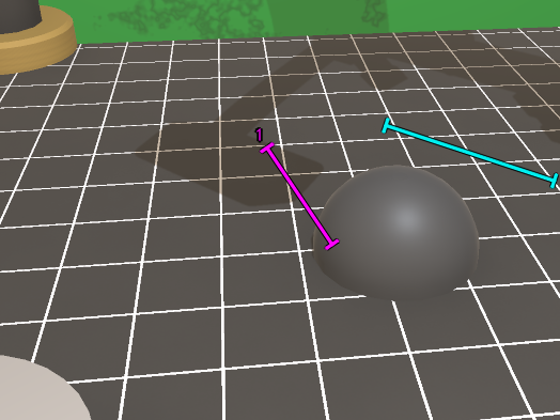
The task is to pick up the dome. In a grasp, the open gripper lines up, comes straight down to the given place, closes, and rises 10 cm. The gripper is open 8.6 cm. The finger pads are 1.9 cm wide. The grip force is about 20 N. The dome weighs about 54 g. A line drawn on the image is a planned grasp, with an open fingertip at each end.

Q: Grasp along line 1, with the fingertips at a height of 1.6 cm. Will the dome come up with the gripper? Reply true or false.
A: false
